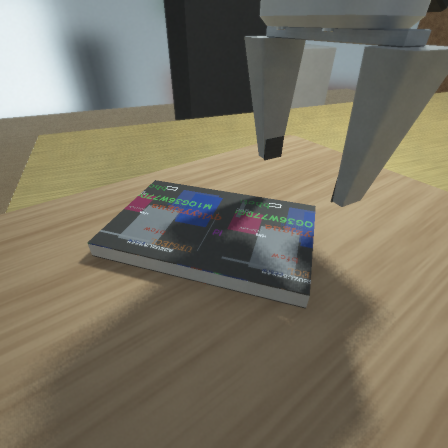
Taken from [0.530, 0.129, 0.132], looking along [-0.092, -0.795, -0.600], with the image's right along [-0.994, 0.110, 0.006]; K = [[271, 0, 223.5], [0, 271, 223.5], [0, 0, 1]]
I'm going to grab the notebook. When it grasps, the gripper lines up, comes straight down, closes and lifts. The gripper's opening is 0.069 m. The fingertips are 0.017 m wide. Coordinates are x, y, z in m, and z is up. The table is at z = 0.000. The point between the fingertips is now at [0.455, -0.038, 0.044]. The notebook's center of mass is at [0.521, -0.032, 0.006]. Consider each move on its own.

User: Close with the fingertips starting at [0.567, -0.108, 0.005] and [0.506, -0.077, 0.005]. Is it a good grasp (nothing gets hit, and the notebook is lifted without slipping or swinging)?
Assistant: No

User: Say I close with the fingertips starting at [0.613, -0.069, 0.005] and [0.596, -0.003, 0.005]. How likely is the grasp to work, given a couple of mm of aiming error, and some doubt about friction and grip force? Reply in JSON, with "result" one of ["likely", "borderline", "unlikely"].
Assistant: {"result": "unlikely"}
